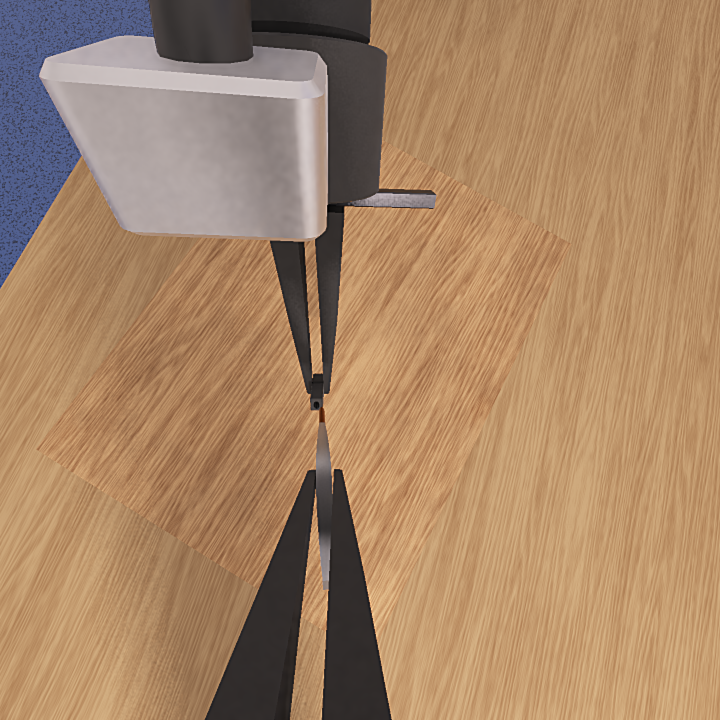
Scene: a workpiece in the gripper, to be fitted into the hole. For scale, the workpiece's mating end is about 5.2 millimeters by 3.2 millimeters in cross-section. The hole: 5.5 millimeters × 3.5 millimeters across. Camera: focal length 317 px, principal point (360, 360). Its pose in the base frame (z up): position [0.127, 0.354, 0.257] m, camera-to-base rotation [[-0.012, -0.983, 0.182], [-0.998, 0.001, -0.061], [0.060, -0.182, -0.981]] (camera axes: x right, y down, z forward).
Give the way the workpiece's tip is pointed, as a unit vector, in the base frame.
[0.66, 0.07, -0.75]
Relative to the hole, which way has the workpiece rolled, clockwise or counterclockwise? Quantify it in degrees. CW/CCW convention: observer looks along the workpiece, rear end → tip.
Hard to tell from this view: somewhere between 8° clockwise and 27° counterclockwise. A closer look or another angle would help.
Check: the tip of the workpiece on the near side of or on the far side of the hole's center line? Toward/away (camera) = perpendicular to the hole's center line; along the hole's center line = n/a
near side
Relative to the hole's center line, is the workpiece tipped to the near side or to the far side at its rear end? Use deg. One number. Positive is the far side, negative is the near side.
-2
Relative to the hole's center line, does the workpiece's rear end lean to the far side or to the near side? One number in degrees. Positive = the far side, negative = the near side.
-2
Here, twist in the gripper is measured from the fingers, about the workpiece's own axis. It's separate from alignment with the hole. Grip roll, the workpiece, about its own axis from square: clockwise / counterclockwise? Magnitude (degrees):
Hard to tell from this view: somewhere between 28° clockwise and 6° counterclockwise. I'd look again from closer, or from another side.
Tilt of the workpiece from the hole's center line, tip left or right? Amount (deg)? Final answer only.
4° left
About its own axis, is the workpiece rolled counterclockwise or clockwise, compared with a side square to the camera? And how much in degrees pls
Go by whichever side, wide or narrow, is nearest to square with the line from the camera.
Can't tell exactly from this view: probably between 21° clockwise and 14° counterclockwise. I'd look again from closer, or from another side.
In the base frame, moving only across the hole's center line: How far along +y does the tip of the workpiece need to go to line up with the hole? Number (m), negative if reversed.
0.0038
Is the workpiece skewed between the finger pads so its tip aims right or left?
left
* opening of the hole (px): (316, 405)
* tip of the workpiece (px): (321, 408)
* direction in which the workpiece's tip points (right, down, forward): [-0.12, -0.51, 0.85]
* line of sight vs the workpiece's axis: 39°
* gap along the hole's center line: 0.0107 m
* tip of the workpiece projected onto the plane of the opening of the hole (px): (322, 396)
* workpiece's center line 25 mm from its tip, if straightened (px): (319, 442)
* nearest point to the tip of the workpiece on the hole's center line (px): (315, 417)
